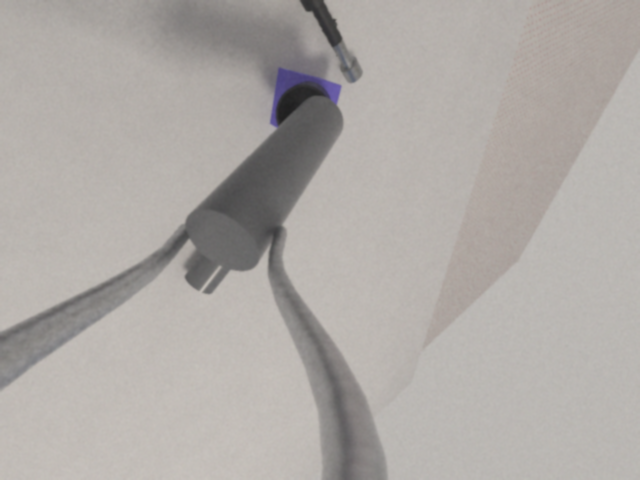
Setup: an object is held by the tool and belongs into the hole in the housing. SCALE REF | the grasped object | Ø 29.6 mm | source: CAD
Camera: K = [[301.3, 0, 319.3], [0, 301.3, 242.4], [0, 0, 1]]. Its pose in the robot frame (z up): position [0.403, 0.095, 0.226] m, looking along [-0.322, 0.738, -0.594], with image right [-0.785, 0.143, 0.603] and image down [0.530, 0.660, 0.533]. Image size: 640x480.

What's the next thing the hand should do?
Tilt the object's tail end 17 degrees right and 13 degrees up in the image, pivoting on its tip. Shift the object 11.0 mm left. Then push it straight in.
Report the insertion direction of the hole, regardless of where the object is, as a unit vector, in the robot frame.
[-0.57, 0.31, -0.76]
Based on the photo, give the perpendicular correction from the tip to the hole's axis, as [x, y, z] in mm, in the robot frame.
[8.0, -2.8, -7.1]
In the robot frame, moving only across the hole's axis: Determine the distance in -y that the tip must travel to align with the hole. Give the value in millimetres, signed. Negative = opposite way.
+2.8
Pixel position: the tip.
(320, 121)
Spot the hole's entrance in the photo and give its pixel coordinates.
(303, 116)
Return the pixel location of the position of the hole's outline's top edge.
(303, 87)
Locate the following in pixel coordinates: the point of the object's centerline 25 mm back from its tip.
(306, 138)
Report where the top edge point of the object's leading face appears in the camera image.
(318, 95)
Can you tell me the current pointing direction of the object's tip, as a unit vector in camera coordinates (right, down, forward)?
[0.31, -0.66, 0.68]
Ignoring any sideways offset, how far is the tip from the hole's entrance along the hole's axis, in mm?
Hard to tell when looking along the axis: about 2 to 24 mm. A look from the side would settle it.
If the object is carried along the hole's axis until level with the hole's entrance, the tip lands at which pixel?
(320, 118)
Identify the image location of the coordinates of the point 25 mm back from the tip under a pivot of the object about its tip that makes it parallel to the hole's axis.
(319, 128)
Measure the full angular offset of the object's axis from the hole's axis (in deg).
21
